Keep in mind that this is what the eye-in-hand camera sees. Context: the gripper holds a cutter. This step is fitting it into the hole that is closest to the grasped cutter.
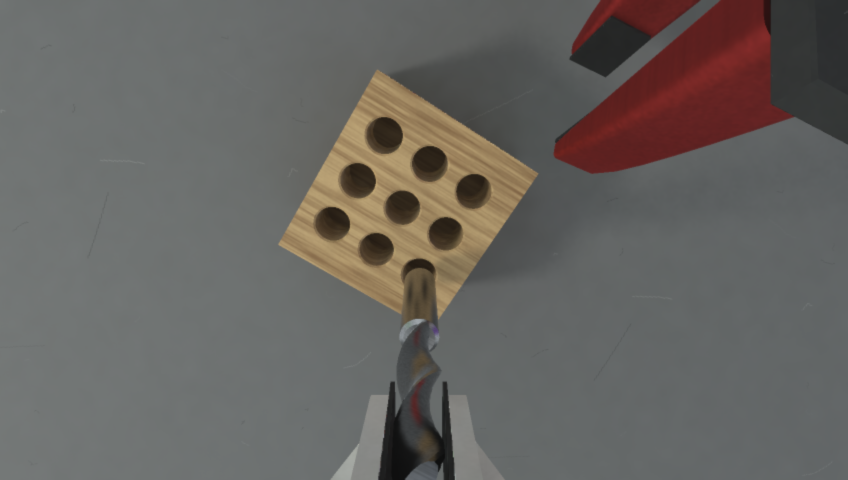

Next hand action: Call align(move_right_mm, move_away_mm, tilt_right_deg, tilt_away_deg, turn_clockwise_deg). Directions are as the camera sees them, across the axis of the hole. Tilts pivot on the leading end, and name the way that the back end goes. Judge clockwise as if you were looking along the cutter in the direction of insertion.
align(-0.2, 0.1, 0, 0, 0)

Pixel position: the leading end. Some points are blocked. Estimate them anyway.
[419, 281]

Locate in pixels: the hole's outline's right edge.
[436, 275]

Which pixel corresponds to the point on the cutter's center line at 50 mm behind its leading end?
[419, 373]

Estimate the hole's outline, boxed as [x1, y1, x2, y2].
[402, 259, 436, 290]

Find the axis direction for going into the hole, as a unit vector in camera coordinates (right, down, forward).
[0.00, -0.28, 0.96]

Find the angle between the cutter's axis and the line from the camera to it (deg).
21 degrees

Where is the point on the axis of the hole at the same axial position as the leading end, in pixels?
[419, 281]

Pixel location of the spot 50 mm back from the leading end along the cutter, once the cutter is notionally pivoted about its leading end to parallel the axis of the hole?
[417, 372]

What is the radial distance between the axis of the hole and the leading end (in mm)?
0.2 mm

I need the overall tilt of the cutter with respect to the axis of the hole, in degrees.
0 degrees
